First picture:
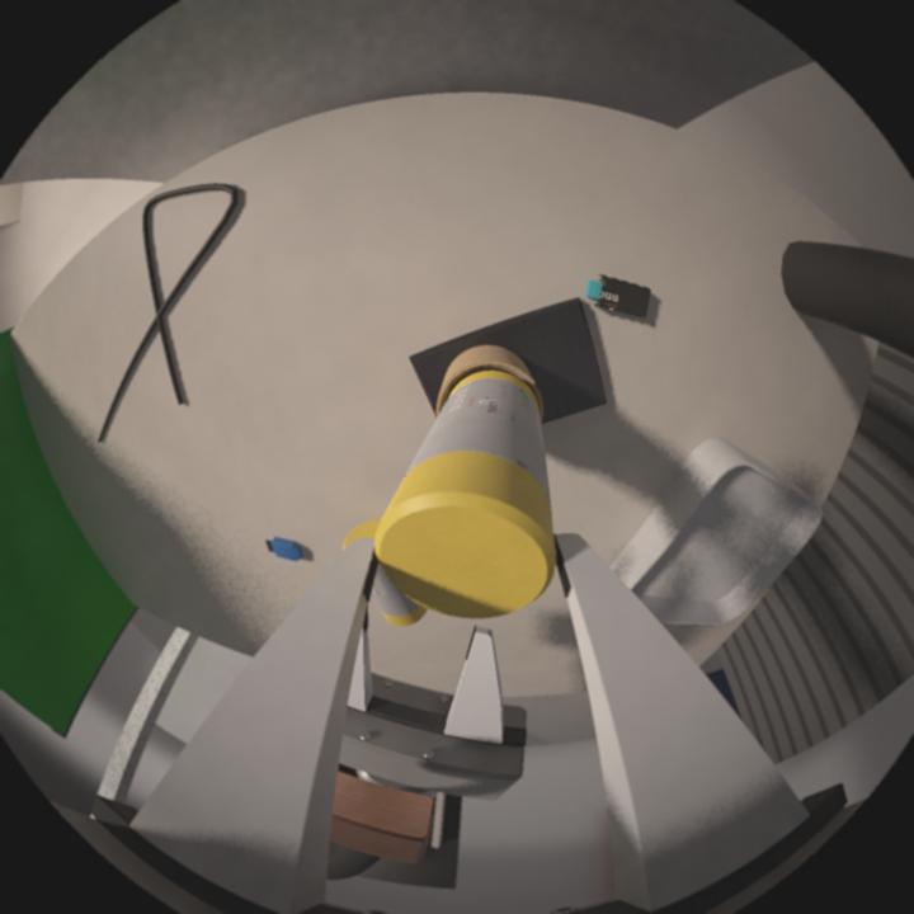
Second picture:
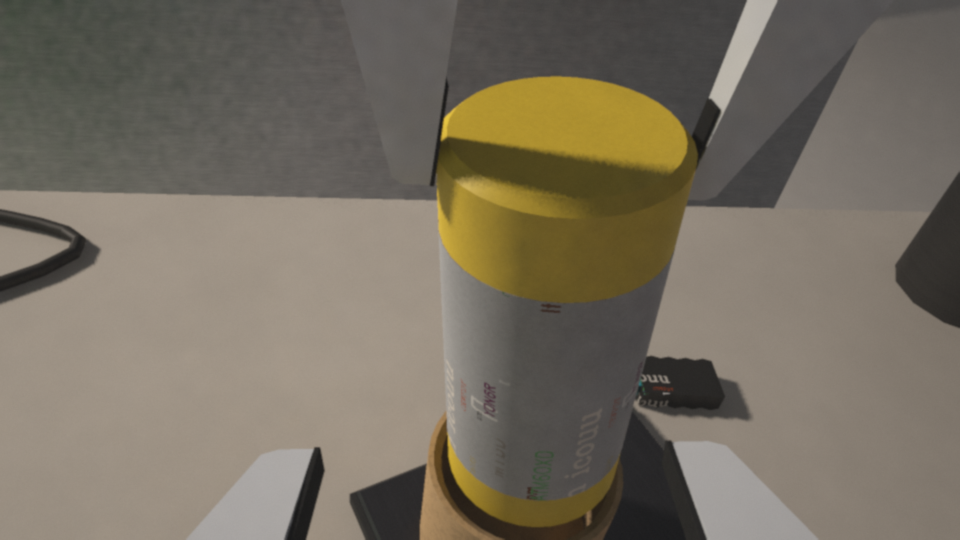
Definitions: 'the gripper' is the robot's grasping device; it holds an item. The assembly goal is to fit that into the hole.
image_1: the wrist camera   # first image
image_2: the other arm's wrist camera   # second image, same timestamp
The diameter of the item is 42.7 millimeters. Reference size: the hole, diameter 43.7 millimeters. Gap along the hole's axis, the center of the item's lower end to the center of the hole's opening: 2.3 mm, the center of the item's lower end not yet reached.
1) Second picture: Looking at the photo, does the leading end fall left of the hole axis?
No
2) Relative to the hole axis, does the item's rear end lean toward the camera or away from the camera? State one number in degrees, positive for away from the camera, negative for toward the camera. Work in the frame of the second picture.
-3
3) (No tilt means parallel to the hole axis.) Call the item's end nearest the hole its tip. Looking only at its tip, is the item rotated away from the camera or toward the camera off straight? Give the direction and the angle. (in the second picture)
Away from the camera, 3°
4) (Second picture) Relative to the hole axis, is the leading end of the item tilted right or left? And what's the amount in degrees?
6° right
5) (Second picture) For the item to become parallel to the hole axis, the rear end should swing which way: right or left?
Right
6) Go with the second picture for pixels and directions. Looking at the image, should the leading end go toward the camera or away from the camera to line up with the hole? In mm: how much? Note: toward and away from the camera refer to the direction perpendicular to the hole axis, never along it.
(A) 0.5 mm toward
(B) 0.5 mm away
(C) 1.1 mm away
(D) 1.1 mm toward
D
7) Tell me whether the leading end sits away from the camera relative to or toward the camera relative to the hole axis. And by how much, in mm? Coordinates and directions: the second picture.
1.1 mm away
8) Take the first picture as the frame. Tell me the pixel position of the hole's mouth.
(490, 414)
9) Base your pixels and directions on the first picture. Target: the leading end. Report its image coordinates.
(492, 414)
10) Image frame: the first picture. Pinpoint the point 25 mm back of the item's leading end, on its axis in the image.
(488, 438)
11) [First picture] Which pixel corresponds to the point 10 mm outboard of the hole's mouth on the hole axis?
(490, 422)
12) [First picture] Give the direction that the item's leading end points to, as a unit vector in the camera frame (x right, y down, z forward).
[0.17, -0.49, 0.85]
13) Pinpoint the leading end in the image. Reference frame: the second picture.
(531, 452)
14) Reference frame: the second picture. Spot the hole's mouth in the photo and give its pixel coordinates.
(526, 459)
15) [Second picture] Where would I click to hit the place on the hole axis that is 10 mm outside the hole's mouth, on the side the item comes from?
(532, 436)
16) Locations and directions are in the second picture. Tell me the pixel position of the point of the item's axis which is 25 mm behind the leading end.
(537, 391)
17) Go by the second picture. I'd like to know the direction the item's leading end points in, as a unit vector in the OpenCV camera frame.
[0.00, 0.74, 0.67]
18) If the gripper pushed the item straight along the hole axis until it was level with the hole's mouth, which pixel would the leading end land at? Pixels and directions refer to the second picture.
(530, 457)
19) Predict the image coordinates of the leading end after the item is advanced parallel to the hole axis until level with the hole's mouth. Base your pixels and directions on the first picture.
(492, 412)
